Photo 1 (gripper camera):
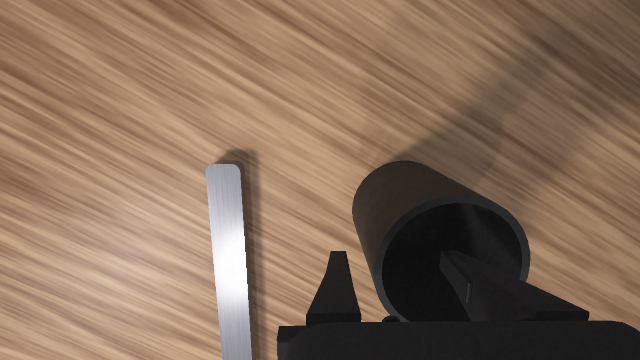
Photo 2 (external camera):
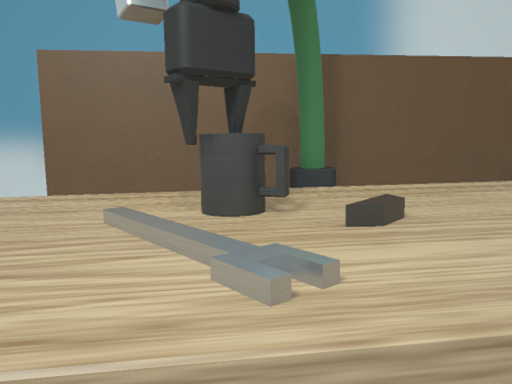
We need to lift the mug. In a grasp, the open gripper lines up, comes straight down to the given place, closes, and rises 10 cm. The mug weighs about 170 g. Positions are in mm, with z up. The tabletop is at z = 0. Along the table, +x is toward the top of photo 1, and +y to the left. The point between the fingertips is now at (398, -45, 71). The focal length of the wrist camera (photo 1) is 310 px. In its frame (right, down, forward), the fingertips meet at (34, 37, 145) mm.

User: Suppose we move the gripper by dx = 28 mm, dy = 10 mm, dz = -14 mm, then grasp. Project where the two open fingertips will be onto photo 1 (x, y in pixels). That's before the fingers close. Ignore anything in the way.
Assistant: (323, 193) and (412, 193)

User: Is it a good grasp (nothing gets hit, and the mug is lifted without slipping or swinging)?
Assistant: No.

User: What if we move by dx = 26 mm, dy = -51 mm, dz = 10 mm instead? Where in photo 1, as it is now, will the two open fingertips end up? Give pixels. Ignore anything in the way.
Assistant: (471, 214) and (575, 214)

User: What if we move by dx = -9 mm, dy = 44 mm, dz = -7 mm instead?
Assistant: (254, 270) and (343, 269)
